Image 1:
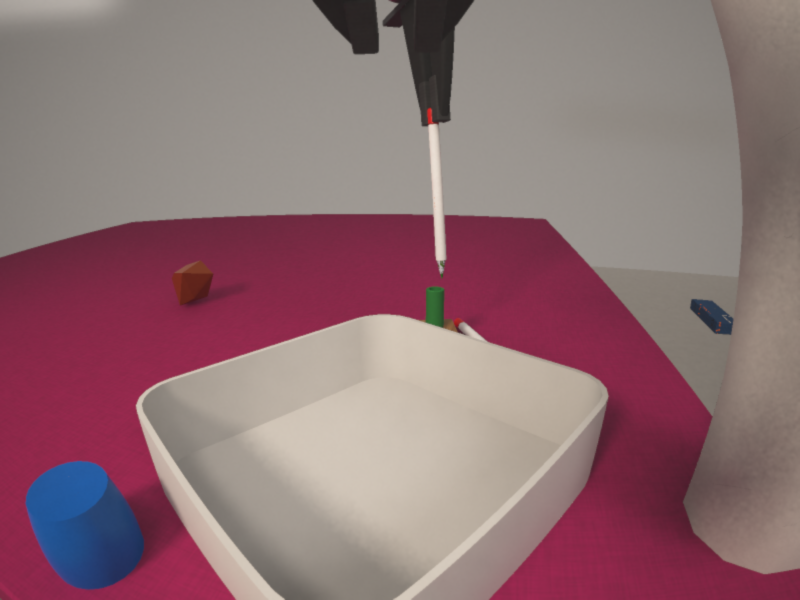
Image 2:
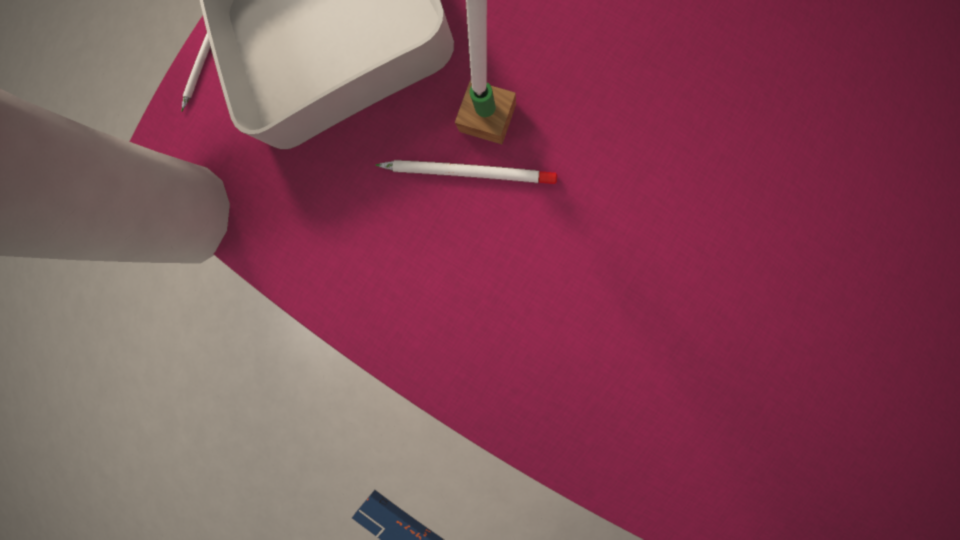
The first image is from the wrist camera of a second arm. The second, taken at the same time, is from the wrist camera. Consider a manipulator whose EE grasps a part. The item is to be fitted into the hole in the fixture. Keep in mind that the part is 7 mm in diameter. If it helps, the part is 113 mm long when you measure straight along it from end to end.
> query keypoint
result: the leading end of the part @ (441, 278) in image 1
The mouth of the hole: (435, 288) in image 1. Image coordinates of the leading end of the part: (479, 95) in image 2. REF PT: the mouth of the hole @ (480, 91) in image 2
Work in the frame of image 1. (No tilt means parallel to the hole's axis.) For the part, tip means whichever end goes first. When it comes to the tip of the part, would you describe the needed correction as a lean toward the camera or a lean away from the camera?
Away
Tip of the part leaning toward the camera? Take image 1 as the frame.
Yes
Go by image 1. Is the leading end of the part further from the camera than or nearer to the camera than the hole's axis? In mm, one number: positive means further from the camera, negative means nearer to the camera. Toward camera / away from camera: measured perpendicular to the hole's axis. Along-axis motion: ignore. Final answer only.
2.0
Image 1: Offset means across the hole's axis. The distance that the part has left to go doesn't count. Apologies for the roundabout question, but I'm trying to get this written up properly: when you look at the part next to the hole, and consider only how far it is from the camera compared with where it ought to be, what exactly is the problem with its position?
It's too far from the camera
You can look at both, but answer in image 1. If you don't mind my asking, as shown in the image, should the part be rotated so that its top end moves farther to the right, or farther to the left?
Its top end should move 3° farther to the right.
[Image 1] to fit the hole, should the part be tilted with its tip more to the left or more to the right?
left
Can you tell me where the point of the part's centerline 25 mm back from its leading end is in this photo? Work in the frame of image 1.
(440, 241)
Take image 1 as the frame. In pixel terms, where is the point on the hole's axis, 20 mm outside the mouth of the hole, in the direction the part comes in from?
(435, 259)
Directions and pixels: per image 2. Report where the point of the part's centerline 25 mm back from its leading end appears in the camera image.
(478, 76)
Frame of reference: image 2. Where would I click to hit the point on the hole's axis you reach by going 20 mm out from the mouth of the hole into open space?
(477, 77)
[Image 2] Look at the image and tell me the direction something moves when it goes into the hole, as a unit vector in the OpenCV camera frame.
[0.10, -0.01, 1.00]
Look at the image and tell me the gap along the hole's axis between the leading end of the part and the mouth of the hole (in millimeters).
6.9 mm
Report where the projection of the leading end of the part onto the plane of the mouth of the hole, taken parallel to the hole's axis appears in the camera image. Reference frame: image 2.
(480, 99)
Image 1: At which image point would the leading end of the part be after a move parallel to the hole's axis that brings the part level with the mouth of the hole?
(441, 288)
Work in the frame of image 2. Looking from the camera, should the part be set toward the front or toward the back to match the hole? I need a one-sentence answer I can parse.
It should be set toward the back.
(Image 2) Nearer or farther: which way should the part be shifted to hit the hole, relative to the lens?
Farther
